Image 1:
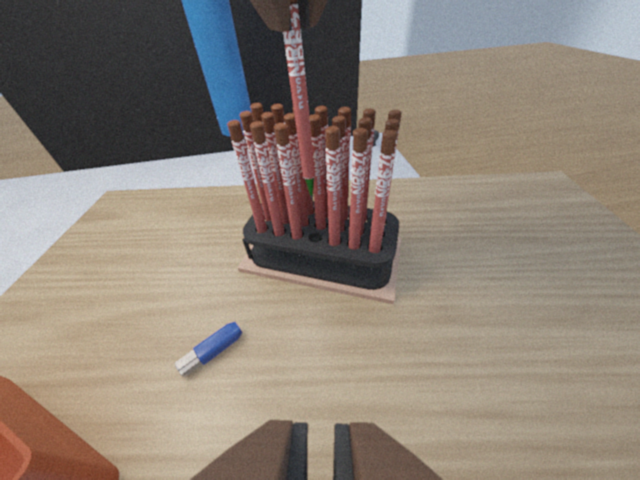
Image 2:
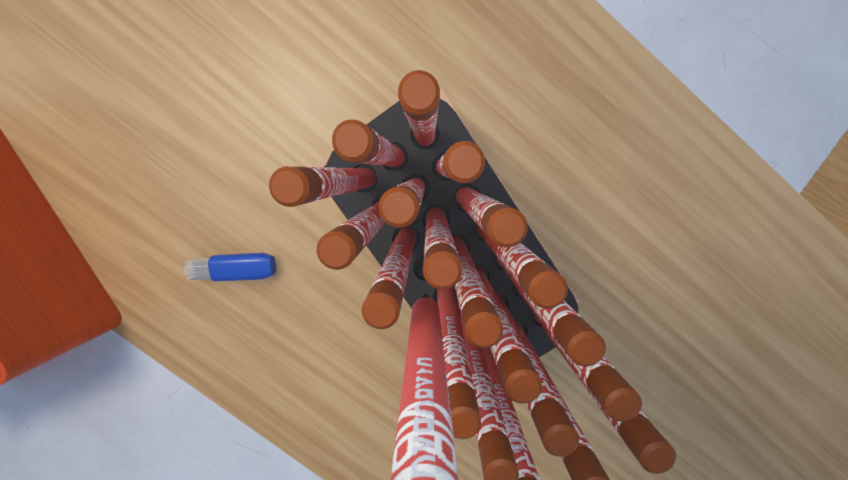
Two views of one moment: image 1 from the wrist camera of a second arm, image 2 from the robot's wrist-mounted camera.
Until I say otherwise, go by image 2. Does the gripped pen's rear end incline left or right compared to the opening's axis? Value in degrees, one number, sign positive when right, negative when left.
1

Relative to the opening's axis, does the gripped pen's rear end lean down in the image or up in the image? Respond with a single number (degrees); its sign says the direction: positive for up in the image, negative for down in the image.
4

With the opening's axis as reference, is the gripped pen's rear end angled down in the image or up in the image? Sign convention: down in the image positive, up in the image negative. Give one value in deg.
-4
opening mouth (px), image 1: (315, 237)
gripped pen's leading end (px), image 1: (312, 200)
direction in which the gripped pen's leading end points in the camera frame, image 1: [0.08, 0.75, 0.65]
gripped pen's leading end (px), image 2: (425, 294)
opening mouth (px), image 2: (426, 268)
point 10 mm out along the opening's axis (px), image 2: (426, 273)
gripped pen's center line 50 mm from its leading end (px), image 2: (425, 342)
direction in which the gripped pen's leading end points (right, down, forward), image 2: [0.01, -0.11, 0.99]
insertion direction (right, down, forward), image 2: [0.02, -0.18, 0.98]
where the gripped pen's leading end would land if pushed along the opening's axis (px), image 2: (426, 268)
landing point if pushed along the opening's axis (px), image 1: (315, 237)

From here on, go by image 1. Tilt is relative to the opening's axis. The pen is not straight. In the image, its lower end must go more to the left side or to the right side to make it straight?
left

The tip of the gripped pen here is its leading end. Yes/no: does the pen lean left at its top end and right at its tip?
yes
